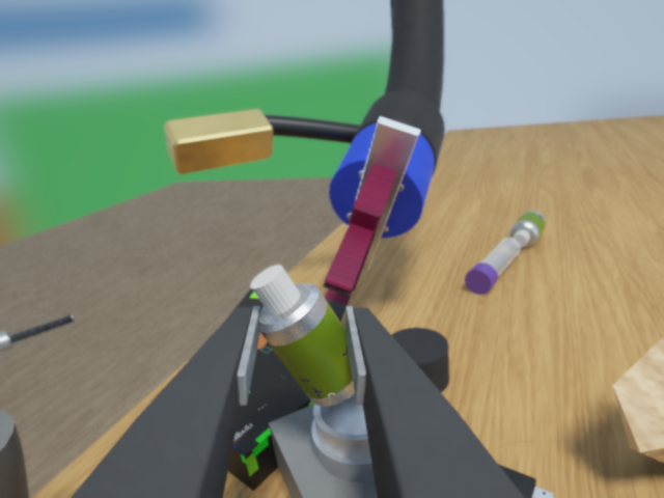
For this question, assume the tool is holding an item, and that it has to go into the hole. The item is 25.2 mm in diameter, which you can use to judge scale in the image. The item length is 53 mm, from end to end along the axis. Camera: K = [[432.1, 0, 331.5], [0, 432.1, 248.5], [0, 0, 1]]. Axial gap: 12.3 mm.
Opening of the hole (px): (357, 405)
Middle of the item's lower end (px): (339, 382)
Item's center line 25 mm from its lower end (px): (307, 335)
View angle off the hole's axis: 49°
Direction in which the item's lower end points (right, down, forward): [0.48, 0.80, 0.37]
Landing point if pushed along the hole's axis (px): (343, 407)
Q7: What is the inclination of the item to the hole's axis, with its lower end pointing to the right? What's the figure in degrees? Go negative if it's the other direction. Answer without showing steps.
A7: 22
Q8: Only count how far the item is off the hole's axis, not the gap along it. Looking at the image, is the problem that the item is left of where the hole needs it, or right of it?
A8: It's left of it.
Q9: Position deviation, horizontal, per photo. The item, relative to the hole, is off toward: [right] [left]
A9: Left
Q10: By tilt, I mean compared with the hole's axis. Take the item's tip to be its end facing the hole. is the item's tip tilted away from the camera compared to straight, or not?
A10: yes
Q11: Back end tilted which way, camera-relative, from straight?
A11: Toward the camera.
